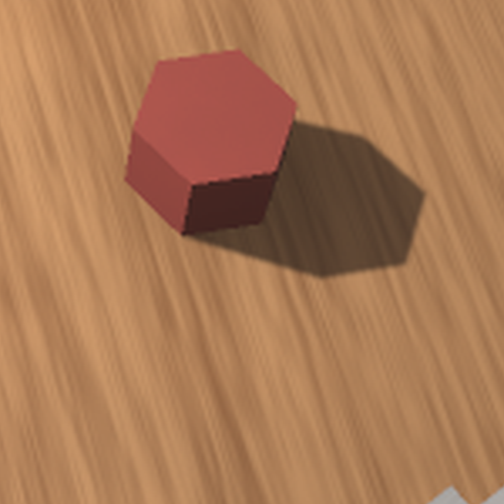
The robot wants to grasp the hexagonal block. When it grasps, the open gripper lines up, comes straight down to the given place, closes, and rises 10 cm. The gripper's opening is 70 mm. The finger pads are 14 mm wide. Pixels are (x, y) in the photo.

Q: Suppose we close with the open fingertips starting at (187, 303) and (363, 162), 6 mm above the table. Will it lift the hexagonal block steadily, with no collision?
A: No.
